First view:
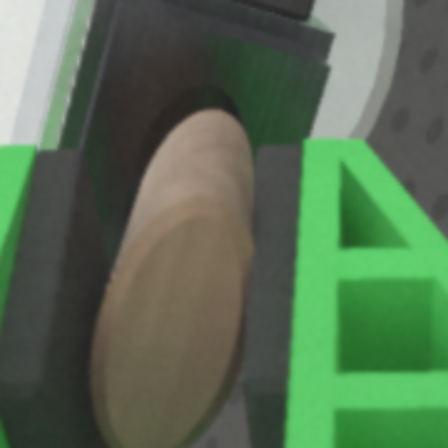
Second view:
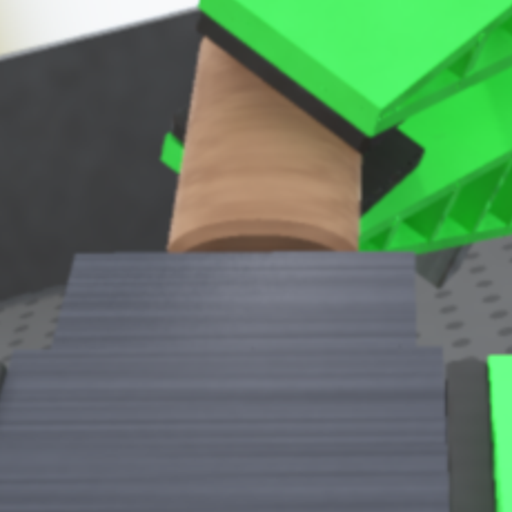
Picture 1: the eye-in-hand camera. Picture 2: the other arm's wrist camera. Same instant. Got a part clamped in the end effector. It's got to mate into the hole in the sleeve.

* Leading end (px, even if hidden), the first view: (192, 212)
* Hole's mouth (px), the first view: (185, 185)
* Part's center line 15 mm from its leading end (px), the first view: (183, 272)
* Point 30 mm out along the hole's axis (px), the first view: (213, 315)
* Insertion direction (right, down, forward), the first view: [-0.16, -0.32, 0.93]
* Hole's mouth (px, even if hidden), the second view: (256, 341)
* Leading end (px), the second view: (262, 264)
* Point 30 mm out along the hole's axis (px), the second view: (281, 104)
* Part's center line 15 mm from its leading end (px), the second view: (274, 134)
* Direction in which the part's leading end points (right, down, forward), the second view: [0.00, 0.80, -0.60]
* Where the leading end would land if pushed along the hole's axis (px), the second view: (254, 341)
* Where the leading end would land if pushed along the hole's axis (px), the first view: (185, 183)

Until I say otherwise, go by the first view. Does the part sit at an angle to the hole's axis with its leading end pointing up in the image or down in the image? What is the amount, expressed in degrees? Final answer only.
1.1° down

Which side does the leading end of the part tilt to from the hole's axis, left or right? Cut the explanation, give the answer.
Right

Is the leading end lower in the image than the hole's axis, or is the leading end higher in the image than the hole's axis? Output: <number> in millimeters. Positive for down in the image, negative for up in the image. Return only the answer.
-0.1

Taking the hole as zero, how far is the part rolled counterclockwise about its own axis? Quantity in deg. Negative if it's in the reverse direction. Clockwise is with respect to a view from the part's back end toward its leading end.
0.0

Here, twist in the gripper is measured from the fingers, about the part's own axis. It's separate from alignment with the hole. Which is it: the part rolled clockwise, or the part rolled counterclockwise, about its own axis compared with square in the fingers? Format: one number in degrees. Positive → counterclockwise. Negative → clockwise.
-18.9
